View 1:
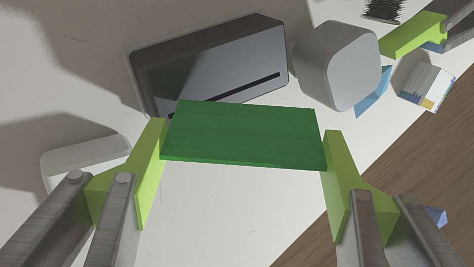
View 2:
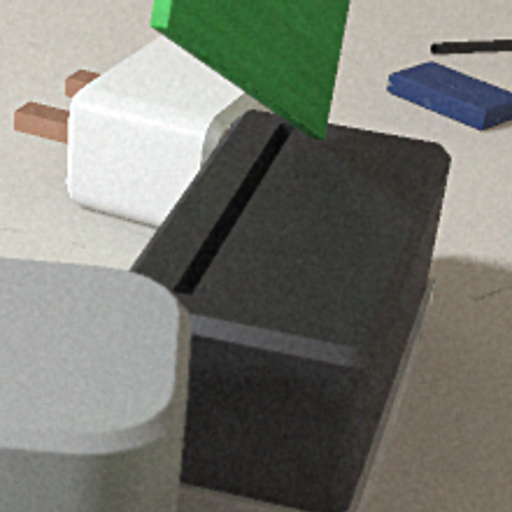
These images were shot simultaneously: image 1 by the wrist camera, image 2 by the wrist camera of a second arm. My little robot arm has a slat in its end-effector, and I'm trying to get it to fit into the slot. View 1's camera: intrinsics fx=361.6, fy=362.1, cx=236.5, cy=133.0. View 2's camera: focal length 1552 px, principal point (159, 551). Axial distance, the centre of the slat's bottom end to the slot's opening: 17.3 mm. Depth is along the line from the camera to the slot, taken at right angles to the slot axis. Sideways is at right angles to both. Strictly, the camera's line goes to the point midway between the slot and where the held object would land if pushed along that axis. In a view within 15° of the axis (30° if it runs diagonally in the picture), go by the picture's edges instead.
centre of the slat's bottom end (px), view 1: (246, 105)
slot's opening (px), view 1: (227, 94)
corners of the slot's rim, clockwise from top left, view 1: (167, 114), (279, 71), (279, 76), (169, 119)
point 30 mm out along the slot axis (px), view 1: (257, 116)
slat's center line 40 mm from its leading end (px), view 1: (243, 160)
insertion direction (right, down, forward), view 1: [-0.47, -0.42, 0.78]
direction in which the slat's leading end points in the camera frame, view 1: [0.05, -0.59, 0.81]
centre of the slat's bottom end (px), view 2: (248, 91)
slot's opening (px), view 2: (240, 199)
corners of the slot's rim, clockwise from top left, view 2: (279, 122), (295, 125), (191, 295), (172, 291)
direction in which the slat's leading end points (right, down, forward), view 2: [-0.17, 0.98, 0.10]
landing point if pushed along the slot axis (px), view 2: (236, 203)
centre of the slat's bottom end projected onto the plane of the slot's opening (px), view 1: (230, 93)
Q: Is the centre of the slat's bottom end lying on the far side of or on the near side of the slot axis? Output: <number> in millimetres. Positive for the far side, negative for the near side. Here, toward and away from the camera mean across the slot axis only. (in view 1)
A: 1.2
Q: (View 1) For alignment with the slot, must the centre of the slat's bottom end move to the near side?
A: yes
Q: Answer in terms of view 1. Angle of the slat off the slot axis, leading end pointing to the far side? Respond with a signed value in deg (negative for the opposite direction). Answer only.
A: 18
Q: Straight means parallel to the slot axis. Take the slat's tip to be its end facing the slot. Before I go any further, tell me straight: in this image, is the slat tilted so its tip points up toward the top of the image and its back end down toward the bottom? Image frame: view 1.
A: Yes
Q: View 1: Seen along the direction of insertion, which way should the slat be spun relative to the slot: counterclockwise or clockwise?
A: It should be spun counterclockwise.
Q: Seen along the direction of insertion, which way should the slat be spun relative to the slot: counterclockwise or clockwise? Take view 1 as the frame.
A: It should be spun counterclockwise.
